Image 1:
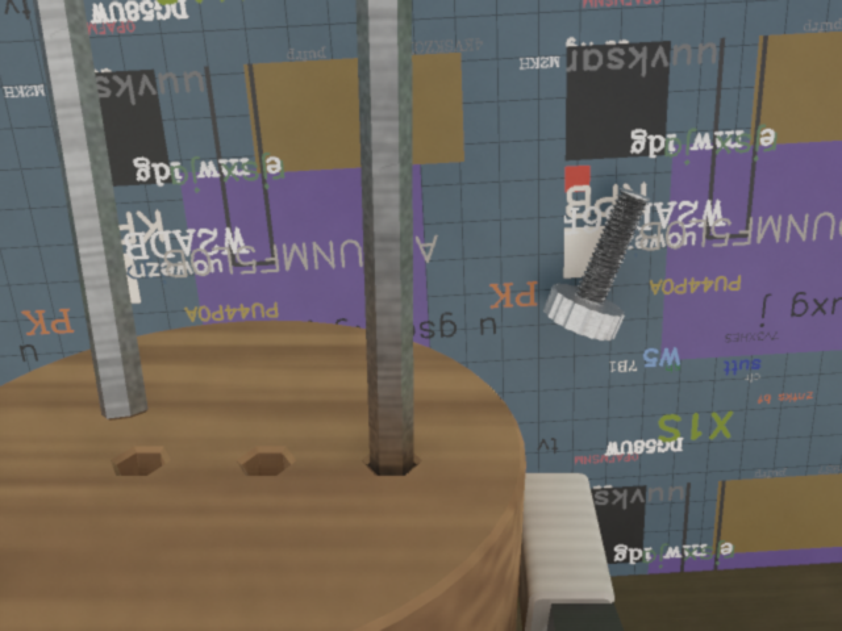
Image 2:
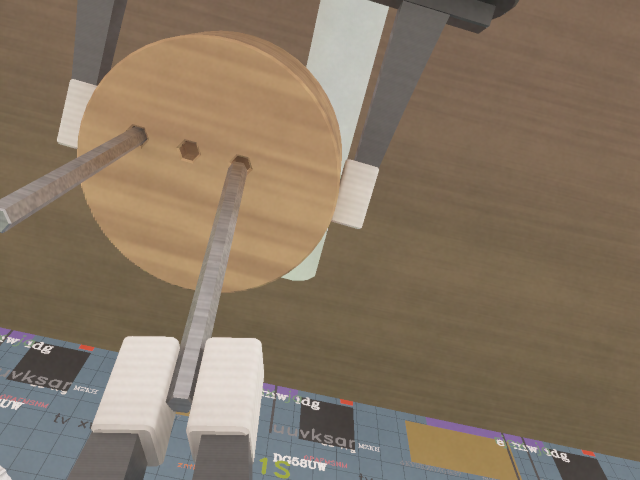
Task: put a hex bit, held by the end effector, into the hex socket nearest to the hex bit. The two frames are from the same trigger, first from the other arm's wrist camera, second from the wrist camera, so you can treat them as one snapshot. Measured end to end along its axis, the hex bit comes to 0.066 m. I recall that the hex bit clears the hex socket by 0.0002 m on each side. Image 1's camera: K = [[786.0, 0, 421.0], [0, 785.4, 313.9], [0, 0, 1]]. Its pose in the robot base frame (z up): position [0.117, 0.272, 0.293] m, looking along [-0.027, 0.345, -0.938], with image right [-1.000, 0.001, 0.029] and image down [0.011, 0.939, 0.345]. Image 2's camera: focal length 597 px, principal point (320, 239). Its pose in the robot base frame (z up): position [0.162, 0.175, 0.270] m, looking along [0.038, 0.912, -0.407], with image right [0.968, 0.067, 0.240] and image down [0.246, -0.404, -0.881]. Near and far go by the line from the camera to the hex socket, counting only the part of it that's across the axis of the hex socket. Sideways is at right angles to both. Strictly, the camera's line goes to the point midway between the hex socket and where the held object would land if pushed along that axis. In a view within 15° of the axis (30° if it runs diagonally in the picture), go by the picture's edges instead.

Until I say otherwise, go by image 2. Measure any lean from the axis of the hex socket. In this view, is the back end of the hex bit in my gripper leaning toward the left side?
No

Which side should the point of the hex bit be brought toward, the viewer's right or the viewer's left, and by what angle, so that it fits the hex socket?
The viewer's right, 2°

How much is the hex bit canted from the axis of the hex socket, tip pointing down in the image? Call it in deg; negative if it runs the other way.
-17

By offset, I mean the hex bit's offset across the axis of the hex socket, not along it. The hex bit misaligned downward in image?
No

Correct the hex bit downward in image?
Yes

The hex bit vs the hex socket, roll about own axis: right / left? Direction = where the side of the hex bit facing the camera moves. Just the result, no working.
Left

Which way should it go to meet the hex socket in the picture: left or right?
Left

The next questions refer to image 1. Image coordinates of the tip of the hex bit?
(125, 414)

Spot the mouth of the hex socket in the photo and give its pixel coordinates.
(140, 460)

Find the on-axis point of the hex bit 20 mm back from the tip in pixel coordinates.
(92, 212)

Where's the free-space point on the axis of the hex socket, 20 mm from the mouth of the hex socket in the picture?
(110, 278)

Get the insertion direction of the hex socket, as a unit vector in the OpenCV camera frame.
[0.00, 0.92, 0.39]

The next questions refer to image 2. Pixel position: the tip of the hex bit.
(238, 168)

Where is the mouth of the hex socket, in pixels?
(240, 166)

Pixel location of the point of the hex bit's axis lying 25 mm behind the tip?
(222, 234)

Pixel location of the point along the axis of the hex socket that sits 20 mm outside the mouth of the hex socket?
(223, 189)

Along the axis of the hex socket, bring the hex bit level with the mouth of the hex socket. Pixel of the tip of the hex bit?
(242, 162)

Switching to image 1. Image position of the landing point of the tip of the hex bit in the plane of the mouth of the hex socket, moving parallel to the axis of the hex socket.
(133, 466)

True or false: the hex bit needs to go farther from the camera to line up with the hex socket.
True

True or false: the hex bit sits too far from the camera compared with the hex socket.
False

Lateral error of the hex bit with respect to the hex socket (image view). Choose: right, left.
Left

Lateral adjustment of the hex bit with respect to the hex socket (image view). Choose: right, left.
Right
